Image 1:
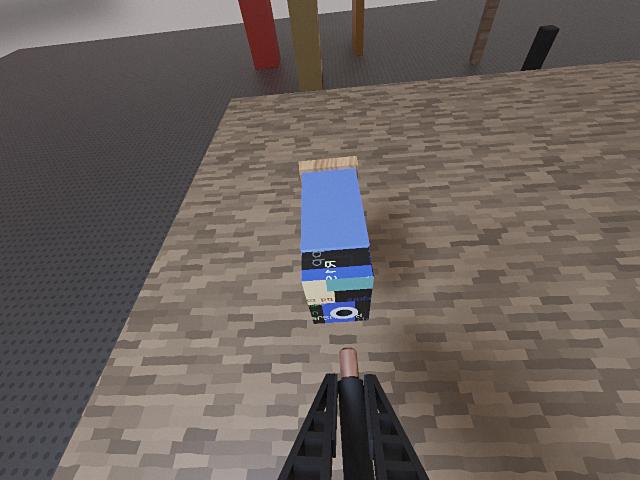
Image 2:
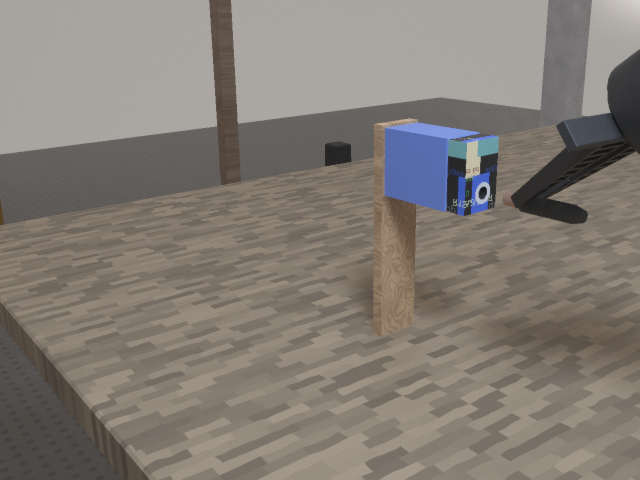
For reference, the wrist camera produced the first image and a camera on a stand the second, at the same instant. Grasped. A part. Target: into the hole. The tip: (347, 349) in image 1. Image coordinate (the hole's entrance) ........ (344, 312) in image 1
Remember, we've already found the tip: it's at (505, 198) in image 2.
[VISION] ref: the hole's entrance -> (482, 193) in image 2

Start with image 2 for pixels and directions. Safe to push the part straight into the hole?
Yes. It's lined up and straight, so push it straight in.
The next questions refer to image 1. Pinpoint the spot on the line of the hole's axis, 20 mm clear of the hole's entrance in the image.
(347, 352)
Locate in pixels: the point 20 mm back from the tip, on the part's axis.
(351, 396)
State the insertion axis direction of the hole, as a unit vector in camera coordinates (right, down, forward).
[-0.03, -0.78, 0.63]
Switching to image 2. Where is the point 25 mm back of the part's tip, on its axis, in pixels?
(539, 206)
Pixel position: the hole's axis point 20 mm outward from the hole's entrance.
(507, 198)
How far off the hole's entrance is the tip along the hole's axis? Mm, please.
18 mm
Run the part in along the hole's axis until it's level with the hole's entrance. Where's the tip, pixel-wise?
(482, 193)
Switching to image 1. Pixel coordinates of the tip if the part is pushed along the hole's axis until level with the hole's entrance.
(344, 312)
